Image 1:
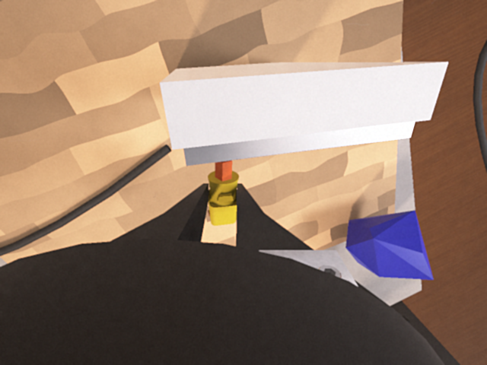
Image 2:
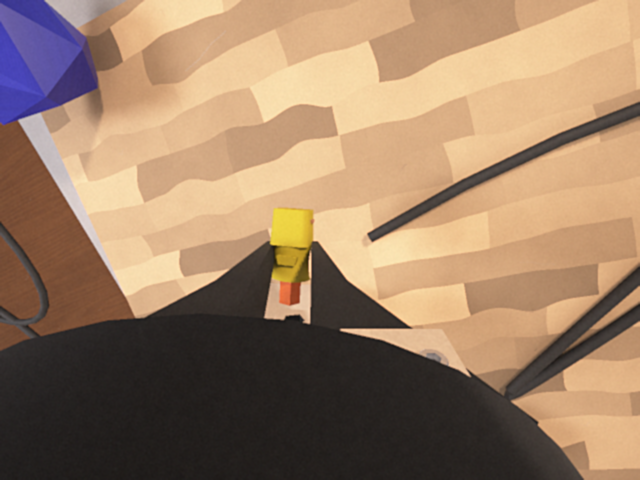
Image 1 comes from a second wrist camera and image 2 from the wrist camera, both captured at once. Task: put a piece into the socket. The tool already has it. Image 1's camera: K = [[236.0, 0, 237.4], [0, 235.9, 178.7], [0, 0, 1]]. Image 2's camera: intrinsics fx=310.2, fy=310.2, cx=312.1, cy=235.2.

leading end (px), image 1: (224, 158)
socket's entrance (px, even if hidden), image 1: (220, 144)
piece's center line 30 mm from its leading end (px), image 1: (222, 204)
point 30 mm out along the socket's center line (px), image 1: (225, 198)
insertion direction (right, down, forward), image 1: [-0.05, -0.89, -0.45]
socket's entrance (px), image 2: (293, 319)
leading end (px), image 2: (289, 302)
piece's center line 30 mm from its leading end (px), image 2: (292, 232)
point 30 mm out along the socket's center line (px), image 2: (288, 254)
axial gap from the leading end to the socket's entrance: 7.8 mm
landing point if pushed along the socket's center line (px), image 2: (290, 318)
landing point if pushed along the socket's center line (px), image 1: (222, 143)
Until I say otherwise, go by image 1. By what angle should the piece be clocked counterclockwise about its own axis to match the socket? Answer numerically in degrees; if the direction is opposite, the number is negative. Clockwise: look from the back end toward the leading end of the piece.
1
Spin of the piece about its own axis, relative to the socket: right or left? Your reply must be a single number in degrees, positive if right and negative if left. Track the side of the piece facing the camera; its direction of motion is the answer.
1
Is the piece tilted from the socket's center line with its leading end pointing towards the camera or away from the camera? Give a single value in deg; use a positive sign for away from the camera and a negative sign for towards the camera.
-9
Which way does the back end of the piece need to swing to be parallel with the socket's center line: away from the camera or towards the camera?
towards
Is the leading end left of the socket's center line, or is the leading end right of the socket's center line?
right
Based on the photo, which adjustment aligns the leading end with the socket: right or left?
left
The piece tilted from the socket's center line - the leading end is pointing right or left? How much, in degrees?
right, 6°
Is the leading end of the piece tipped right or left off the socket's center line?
right
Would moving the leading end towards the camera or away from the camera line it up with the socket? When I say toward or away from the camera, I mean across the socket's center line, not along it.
towards
